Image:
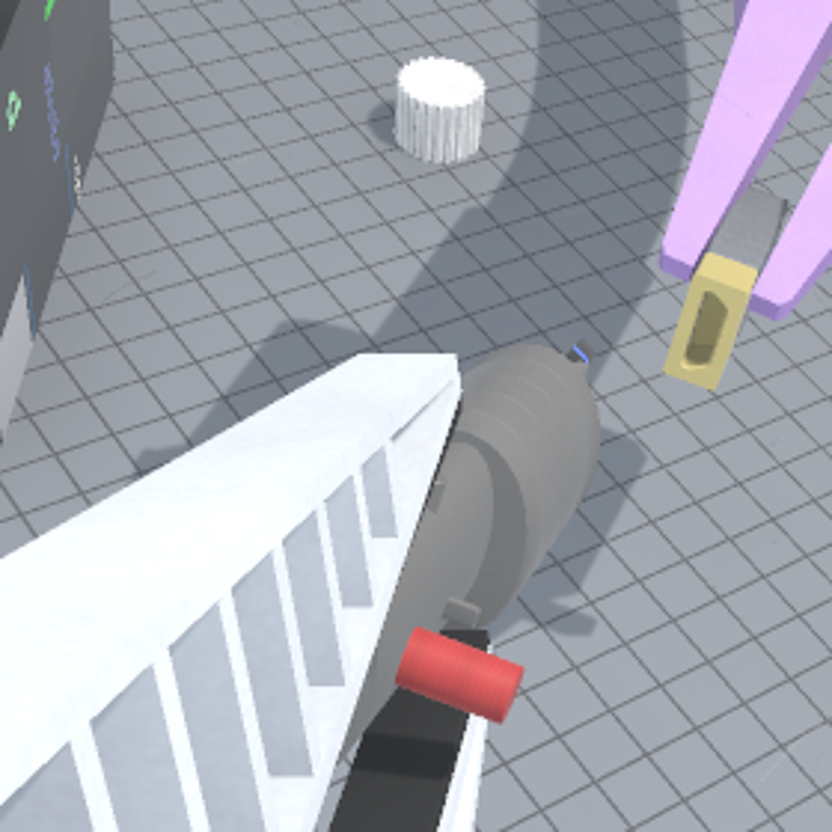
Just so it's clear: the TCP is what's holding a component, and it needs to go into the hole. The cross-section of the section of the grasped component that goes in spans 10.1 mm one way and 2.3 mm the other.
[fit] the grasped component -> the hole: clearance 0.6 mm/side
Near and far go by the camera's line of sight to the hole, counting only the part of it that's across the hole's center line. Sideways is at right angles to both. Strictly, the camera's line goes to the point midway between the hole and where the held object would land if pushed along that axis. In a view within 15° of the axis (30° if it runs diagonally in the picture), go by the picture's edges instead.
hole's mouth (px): [704, 333]
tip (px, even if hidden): [578, 376]
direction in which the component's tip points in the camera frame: [0.08, -0.32, 0.94]
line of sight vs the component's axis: 19°
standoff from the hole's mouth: 24.1 mm
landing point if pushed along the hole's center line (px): [622, 305]
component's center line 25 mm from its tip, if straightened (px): [523, 467]

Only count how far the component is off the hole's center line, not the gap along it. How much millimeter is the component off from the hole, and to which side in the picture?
11.4 mm to the left

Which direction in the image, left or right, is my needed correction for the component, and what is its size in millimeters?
Right, 11.4 mm

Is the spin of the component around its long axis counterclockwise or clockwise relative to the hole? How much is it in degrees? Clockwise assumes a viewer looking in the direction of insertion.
1° clockwise

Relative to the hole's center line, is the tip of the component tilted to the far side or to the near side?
far side

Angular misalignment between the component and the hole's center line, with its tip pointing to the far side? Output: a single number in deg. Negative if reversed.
10
